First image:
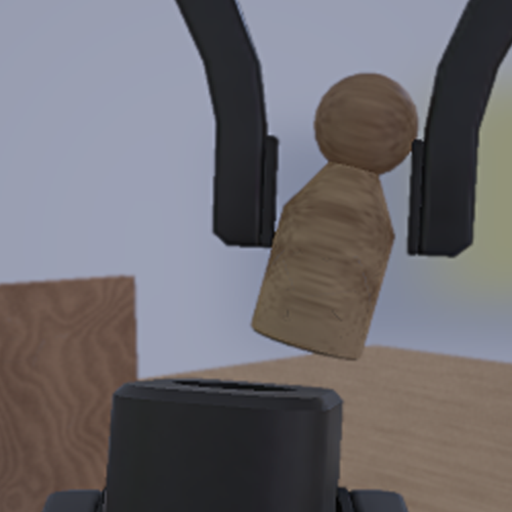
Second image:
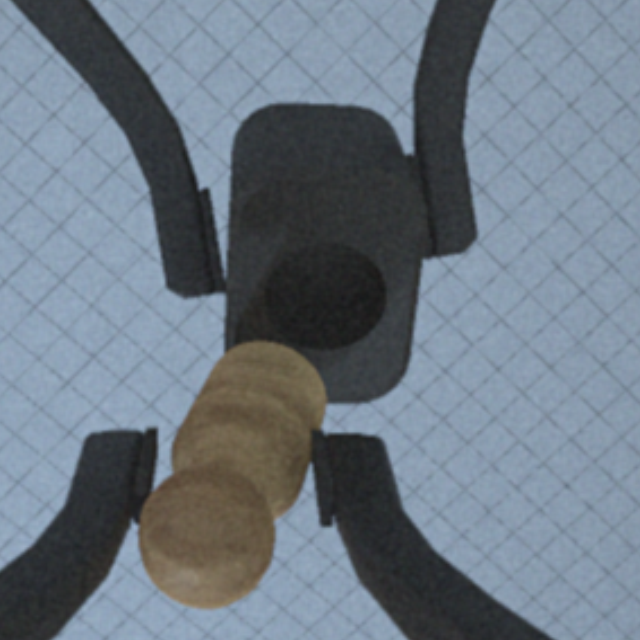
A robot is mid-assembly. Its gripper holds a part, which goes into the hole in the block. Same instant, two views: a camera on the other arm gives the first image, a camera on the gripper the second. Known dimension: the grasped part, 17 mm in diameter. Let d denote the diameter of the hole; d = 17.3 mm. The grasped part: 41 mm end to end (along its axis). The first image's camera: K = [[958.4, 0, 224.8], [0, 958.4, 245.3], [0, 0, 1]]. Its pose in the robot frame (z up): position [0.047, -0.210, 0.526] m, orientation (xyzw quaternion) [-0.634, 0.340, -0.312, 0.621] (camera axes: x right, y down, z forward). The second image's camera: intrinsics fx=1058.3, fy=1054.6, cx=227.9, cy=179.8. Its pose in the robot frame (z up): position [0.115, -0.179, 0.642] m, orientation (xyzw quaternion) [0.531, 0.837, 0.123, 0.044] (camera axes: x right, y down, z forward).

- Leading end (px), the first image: (304, 343)
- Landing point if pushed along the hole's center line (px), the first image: (302, 387)
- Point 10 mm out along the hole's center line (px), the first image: (239, 312)
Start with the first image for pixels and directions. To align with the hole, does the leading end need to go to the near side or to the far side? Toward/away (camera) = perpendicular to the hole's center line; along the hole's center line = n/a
Near side
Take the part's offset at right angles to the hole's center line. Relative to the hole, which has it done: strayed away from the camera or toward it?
away
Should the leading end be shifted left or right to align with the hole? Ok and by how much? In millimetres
Left, 9 mm
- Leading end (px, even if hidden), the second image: (266, 395)
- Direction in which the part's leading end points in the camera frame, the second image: [0.23, -0.27, 0.93]
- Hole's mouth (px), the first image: (235, 386)
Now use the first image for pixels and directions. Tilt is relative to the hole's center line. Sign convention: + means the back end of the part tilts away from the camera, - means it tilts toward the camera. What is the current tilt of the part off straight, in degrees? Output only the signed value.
-8
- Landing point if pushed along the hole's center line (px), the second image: (265, 370)
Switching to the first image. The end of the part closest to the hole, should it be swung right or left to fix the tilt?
It should be swung right.
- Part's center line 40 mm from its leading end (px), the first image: (378, 80)
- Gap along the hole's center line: 6 mm
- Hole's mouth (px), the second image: (325, 297)
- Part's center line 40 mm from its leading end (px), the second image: (190, 572)
